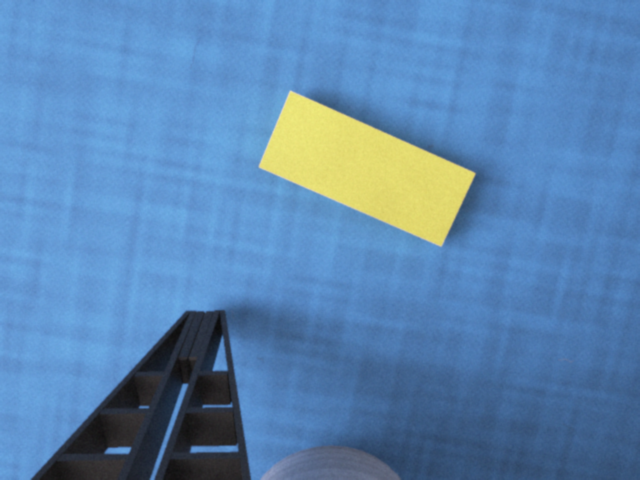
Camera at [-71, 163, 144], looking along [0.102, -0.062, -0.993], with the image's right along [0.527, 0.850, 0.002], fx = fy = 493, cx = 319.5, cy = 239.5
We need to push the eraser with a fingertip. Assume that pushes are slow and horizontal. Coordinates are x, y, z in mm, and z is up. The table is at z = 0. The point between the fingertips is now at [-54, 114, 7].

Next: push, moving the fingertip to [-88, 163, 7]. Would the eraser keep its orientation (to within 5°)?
No.

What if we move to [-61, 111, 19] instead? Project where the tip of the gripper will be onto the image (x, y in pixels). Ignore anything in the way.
[173, 318]
